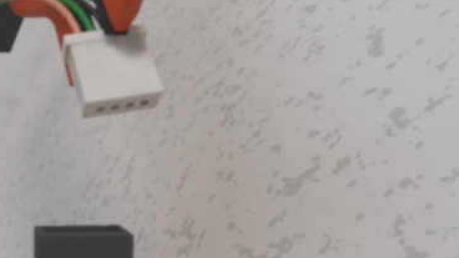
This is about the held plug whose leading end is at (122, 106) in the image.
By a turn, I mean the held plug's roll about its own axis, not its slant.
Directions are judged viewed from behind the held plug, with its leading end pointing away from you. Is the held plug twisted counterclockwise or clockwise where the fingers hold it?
Clockwise
